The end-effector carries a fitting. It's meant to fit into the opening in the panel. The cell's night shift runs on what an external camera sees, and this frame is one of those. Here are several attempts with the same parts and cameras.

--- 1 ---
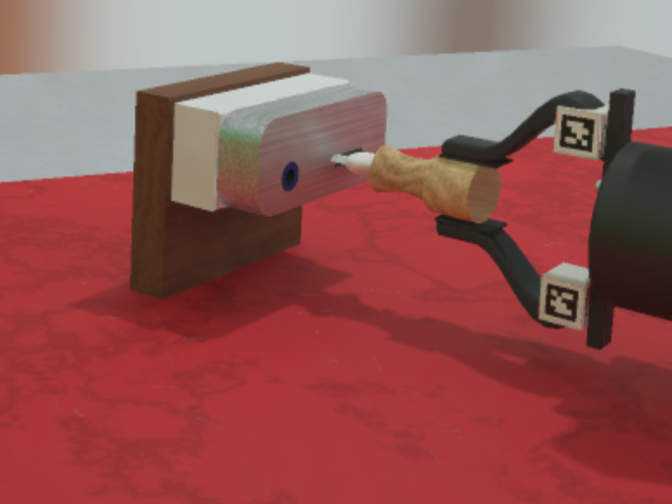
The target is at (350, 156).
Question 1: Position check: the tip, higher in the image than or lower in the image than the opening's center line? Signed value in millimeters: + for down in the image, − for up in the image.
2

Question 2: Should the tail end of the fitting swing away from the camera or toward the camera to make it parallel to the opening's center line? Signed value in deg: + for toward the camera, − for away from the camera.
0

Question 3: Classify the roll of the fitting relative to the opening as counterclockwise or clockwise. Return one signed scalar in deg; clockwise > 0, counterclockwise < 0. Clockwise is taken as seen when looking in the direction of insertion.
14

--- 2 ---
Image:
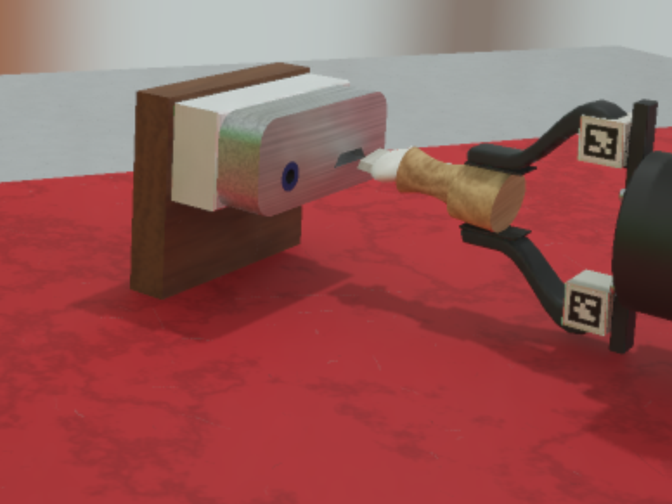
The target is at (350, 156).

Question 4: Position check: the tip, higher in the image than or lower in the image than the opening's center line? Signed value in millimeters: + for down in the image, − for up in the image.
-2

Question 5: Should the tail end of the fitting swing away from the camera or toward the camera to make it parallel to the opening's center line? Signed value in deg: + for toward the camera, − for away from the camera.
1

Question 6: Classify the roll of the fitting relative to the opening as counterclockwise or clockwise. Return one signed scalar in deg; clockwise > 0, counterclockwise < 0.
-10

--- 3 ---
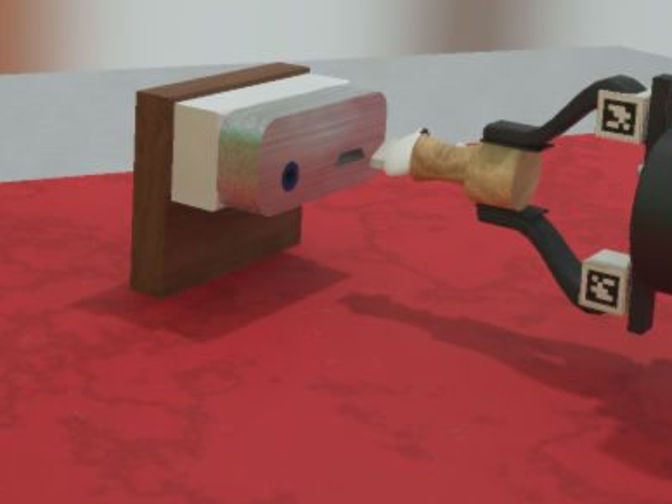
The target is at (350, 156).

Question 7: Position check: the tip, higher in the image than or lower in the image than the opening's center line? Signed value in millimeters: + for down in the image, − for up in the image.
-5

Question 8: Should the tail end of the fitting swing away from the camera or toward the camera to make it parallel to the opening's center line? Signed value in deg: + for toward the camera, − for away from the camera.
1

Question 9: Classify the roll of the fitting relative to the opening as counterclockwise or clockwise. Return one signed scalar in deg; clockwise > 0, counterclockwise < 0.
-24

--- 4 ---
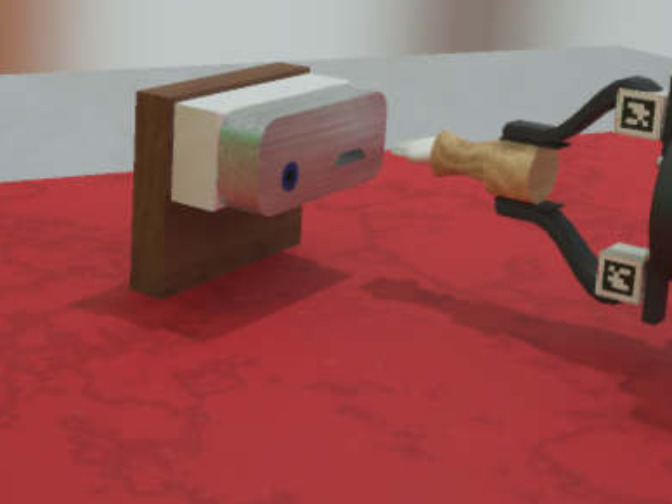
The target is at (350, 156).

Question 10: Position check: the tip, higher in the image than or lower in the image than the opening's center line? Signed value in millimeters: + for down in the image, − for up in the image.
-9

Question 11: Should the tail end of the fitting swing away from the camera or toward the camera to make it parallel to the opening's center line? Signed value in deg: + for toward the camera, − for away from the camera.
0

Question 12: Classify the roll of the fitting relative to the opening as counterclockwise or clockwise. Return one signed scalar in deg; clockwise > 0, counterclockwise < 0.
-2

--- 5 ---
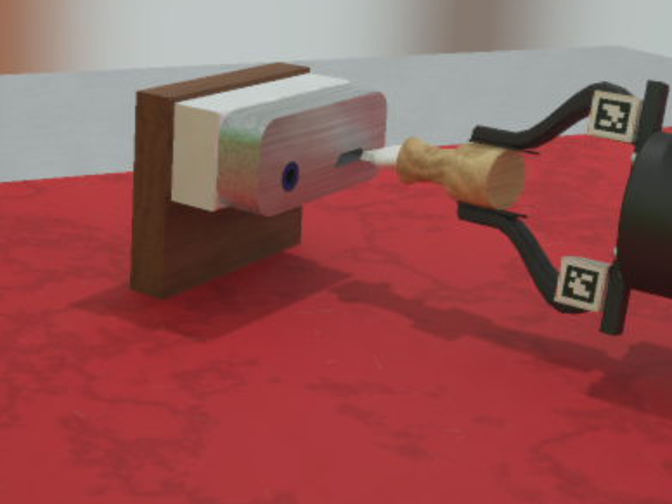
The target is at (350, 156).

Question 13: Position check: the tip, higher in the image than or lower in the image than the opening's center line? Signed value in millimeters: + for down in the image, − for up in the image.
-4

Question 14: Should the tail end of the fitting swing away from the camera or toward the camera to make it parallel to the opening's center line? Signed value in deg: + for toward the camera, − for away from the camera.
-6

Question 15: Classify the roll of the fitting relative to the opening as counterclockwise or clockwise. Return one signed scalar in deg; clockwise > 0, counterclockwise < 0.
2

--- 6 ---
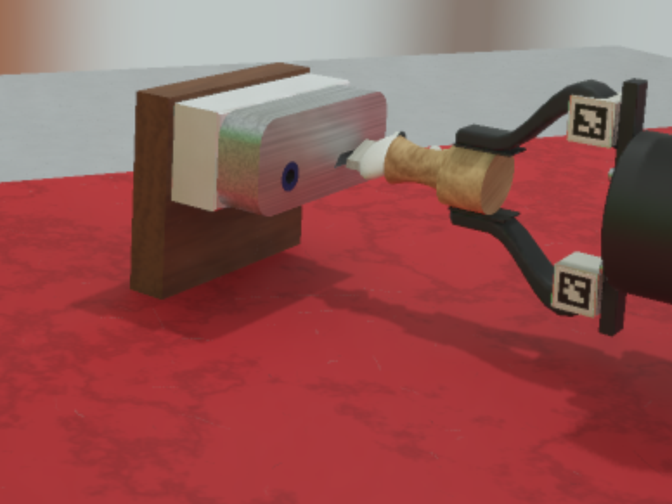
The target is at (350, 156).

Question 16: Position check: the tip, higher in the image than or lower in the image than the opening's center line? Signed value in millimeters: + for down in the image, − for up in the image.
-3

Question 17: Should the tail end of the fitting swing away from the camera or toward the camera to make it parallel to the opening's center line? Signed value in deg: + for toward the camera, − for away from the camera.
0

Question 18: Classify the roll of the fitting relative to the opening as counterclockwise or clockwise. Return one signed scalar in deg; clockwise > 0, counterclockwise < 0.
-23

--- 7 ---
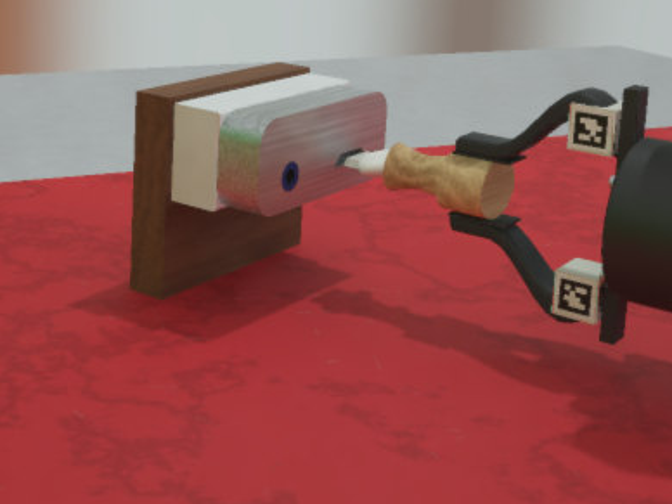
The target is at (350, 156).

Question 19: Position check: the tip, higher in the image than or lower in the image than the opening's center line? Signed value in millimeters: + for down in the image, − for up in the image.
0

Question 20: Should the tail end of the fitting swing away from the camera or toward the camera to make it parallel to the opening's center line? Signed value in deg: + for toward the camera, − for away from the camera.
0

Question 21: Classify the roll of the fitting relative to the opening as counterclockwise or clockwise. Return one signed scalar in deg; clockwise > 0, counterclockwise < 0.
0

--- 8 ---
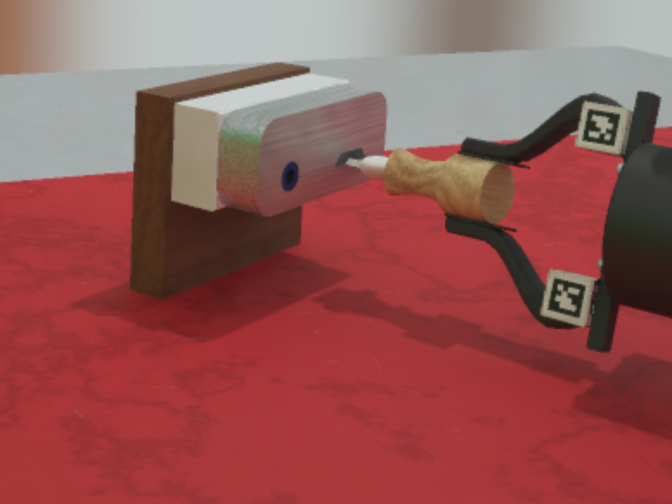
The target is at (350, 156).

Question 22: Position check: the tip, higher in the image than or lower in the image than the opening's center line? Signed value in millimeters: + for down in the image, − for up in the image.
2

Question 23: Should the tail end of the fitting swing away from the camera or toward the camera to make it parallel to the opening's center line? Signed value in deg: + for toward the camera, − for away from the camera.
-1

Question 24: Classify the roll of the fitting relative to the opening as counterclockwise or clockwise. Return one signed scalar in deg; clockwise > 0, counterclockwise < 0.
17
